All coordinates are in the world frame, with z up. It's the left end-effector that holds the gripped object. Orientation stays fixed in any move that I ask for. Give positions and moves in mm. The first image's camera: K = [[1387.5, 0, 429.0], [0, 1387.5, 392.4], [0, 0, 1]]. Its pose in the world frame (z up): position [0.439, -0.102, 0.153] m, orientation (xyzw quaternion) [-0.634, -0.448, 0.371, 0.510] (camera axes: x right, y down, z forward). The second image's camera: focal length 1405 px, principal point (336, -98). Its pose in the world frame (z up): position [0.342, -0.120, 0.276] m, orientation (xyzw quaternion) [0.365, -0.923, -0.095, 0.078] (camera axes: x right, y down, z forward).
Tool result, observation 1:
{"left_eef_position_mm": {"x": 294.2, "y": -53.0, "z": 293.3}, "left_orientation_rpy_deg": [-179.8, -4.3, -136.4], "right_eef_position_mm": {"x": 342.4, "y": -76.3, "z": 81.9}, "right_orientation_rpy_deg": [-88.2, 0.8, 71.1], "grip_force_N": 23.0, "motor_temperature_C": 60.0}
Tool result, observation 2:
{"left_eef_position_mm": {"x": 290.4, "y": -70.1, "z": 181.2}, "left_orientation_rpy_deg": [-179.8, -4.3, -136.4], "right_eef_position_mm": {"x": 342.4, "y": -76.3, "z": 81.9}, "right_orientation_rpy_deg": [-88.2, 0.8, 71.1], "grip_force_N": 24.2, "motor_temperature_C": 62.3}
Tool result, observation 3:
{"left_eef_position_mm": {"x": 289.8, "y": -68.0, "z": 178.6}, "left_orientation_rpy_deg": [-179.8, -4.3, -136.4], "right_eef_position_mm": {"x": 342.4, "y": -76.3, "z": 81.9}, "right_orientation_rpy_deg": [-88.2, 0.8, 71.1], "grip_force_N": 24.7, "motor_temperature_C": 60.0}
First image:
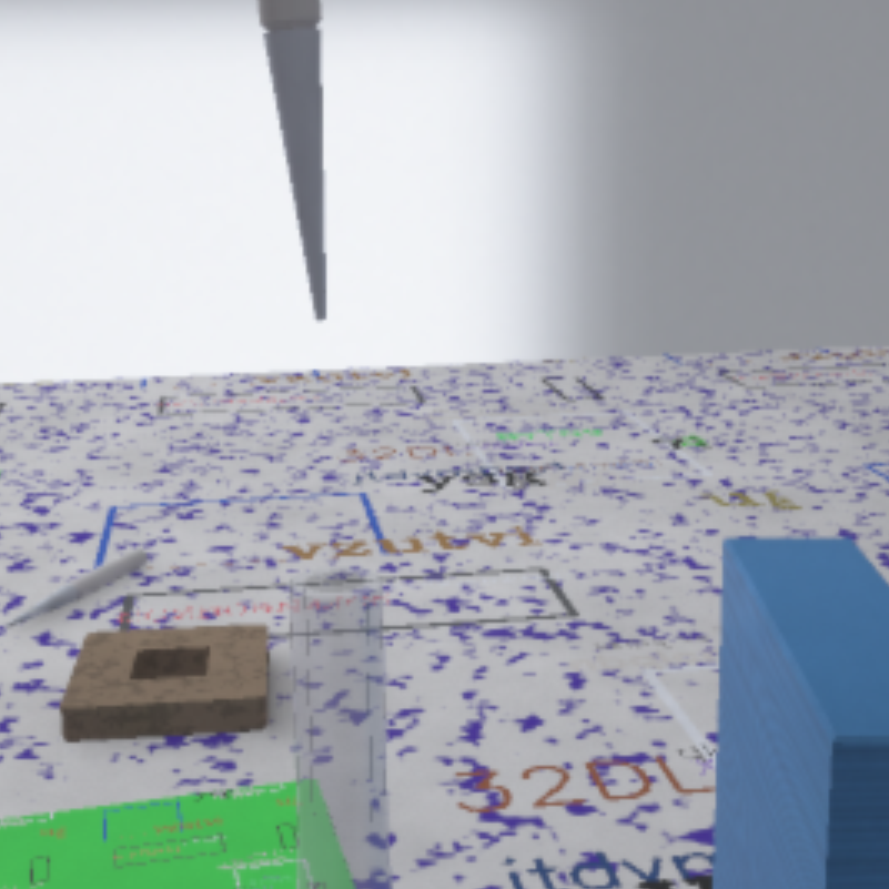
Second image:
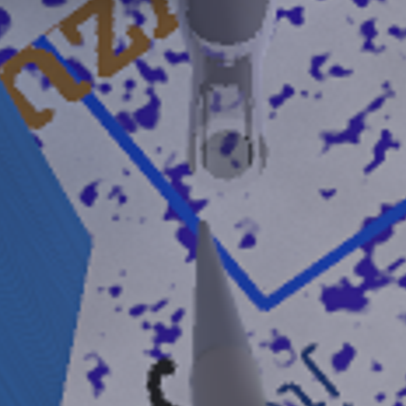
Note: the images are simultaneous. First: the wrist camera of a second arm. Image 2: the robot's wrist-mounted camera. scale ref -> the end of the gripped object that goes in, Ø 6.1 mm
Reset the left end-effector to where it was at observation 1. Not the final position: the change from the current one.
{"x": 4.4, "y": 15.0, "z": 114.7}
